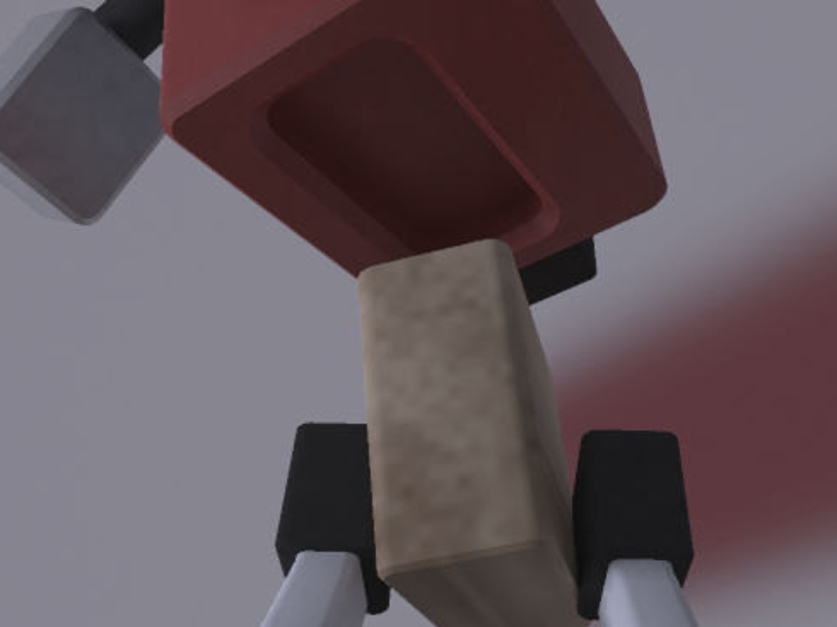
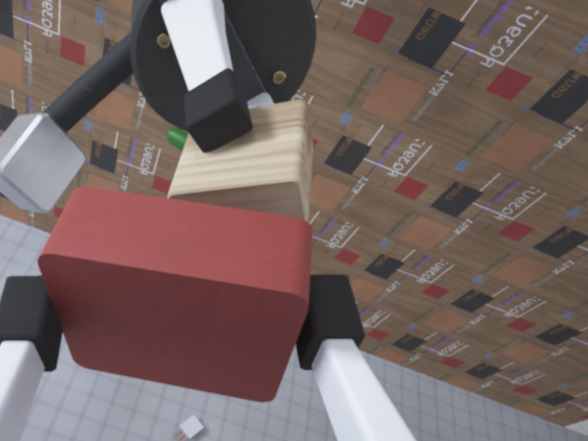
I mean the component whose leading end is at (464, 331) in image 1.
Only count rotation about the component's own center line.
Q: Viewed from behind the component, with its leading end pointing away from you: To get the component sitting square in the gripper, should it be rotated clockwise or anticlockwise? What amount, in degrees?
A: 13° clockwise

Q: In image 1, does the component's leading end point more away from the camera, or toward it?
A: away
